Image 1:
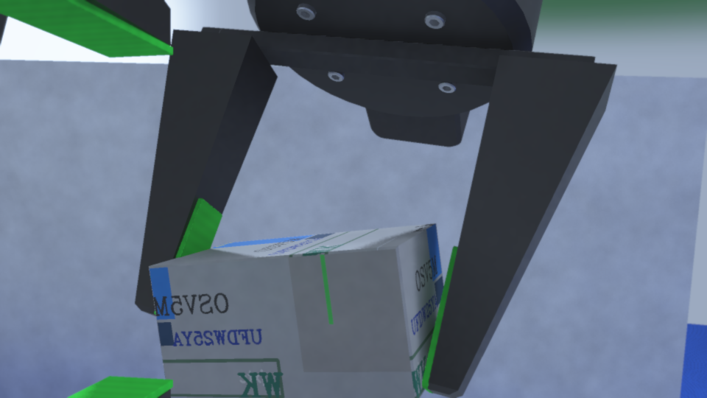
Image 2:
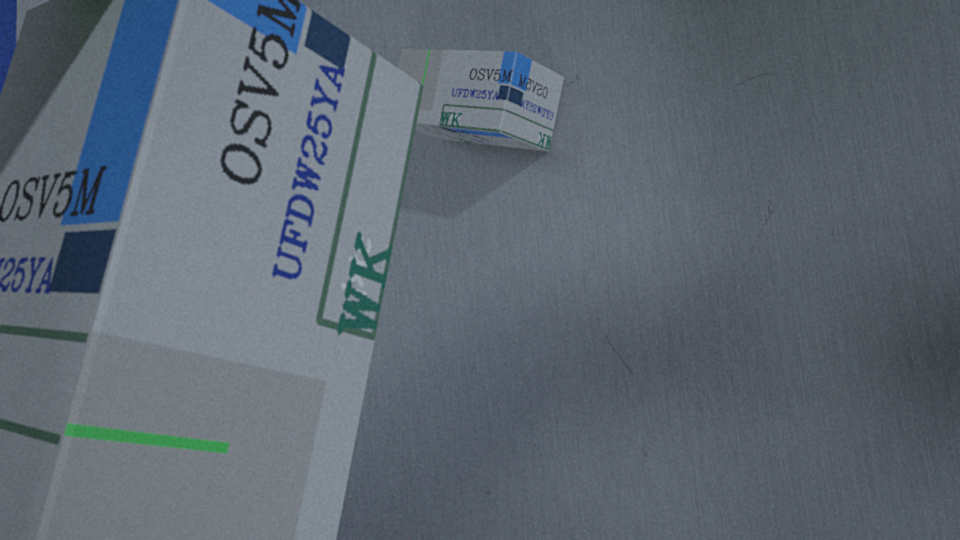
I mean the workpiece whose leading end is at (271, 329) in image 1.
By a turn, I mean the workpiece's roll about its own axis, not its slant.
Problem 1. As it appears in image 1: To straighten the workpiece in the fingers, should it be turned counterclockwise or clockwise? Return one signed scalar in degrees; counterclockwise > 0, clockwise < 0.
-15

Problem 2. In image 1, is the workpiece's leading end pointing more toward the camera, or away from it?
Toward

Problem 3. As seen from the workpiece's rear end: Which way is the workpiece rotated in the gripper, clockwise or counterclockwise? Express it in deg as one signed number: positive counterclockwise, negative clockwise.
-15
